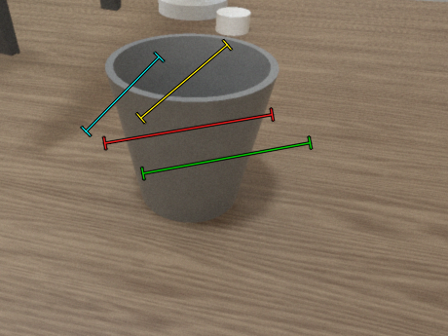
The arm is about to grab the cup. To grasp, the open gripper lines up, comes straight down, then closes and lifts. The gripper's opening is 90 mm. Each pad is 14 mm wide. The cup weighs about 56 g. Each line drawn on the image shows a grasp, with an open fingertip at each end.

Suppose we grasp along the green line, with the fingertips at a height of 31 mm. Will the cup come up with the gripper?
No.
